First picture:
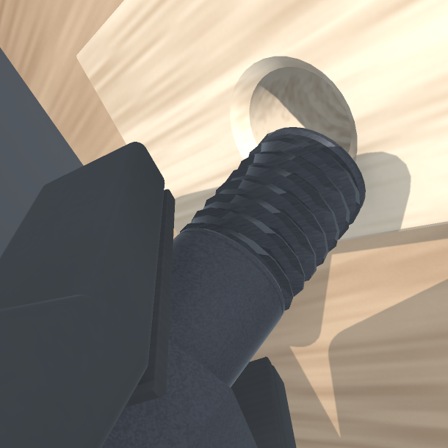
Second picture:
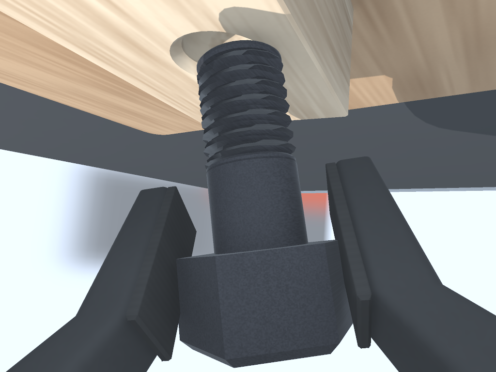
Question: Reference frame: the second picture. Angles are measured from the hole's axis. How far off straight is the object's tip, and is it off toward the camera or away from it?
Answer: 3°, away from the camera

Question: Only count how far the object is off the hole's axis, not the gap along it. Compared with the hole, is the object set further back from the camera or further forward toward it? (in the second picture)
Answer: Further forward

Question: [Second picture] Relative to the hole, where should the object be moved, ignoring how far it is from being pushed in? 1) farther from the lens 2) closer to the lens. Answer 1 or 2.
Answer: 1

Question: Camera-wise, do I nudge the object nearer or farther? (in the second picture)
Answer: farther

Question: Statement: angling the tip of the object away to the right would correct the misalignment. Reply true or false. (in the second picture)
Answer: true

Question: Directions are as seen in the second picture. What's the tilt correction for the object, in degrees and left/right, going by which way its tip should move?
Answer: 11° right

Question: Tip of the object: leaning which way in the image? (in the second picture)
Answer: Left

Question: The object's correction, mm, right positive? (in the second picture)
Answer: -3.2 mm
